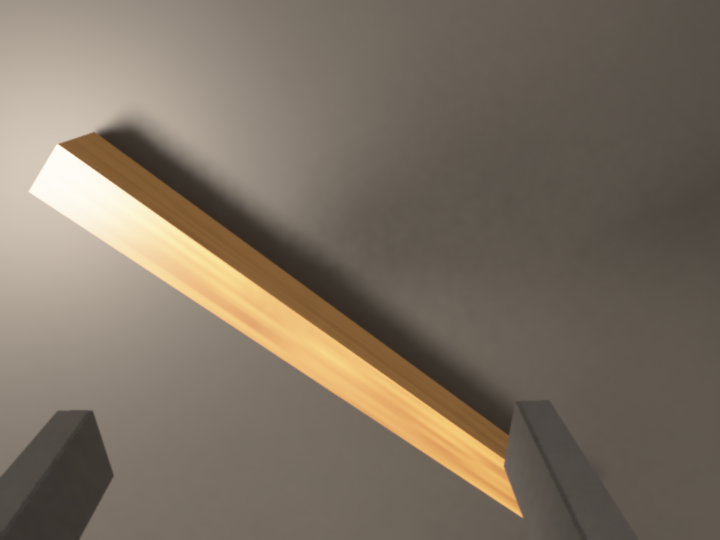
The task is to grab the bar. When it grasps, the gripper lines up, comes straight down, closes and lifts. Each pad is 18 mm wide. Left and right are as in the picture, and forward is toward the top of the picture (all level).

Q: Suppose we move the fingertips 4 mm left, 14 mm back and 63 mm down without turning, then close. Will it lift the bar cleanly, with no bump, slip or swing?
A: Yes.
